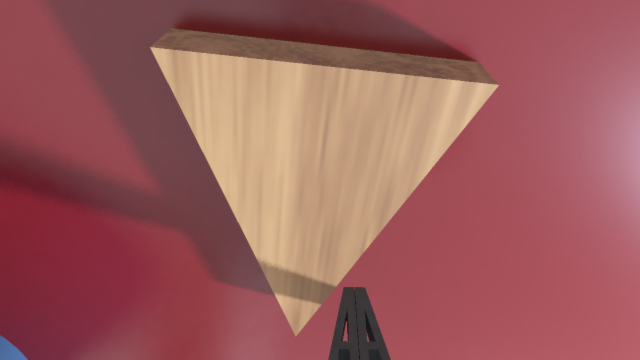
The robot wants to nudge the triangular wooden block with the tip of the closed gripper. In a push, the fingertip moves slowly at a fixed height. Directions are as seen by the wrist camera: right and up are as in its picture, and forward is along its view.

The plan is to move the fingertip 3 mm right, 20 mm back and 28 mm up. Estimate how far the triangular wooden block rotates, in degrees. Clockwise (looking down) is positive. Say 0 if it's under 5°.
0

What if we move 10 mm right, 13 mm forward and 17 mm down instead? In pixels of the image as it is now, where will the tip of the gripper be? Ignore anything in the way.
(380, 330)

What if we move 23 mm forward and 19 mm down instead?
(348, 328)

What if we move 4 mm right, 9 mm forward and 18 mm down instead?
(363, 340)

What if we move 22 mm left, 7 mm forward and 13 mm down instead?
(286, 327)

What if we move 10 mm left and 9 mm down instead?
(321, 320)

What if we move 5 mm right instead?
(370, 292)
